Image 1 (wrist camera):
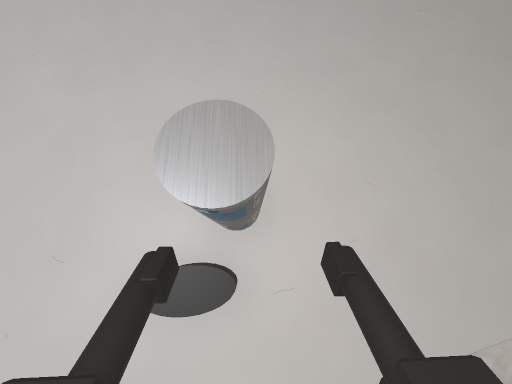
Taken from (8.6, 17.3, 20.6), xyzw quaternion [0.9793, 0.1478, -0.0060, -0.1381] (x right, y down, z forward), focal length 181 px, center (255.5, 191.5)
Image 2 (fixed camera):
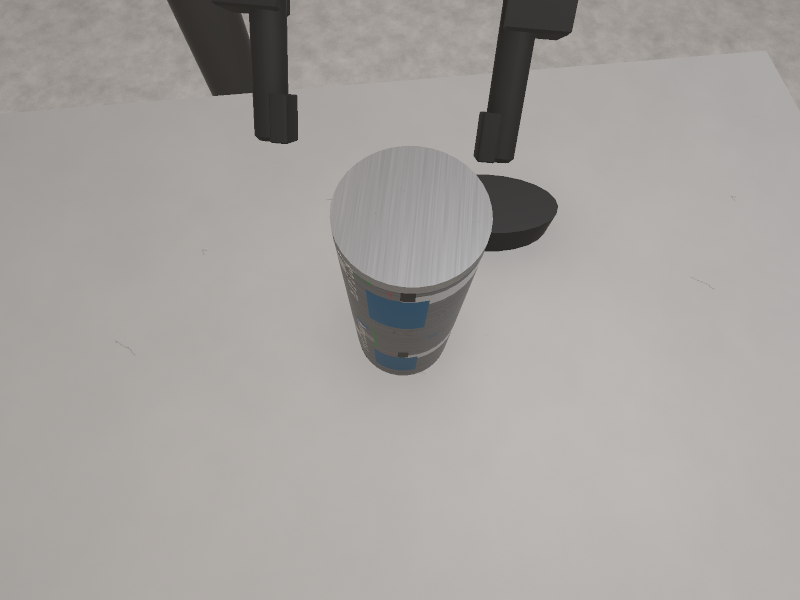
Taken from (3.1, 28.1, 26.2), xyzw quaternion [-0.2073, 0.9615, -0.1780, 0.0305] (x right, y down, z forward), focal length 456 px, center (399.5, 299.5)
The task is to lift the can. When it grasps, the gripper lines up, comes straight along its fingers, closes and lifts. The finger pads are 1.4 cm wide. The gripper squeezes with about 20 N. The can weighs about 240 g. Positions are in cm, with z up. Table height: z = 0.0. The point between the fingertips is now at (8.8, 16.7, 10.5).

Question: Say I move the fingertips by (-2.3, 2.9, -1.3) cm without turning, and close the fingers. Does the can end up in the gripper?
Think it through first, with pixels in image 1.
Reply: Open fingertips: (170, 198) and (289, 196)
Their height above the table: 9.2 cm
Way in: clear.
The fingers overlap it by 2.8 cm from their tips.
Width at the pads: 5.0 cm
Once gripped, the pads press on it about 15° from head-on.
Weight: about 240 g
Center of mass: (230, 191)
The pads can hold that.
Answer: Yes.

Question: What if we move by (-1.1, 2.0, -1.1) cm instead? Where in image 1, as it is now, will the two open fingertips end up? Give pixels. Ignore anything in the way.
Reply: (180, 218) and (305, 215)

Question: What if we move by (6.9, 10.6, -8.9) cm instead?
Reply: (302, 175) and (369, 174)
